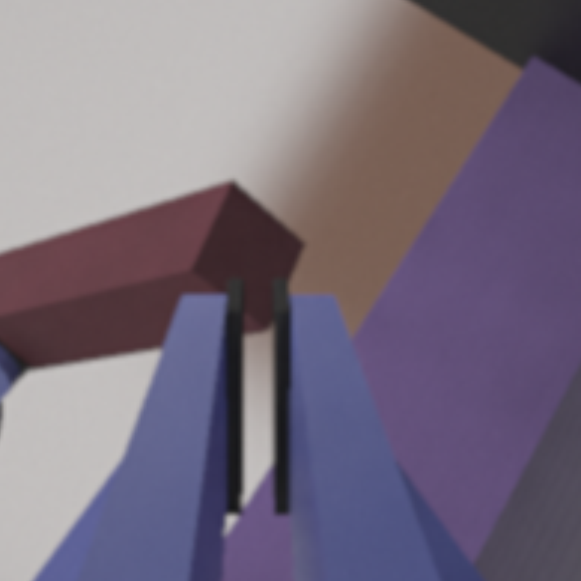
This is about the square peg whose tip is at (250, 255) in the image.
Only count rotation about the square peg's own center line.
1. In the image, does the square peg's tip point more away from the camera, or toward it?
Toward
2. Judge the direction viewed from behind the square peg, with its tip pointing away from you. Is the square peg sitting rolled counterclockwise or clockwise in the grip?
Clockwise
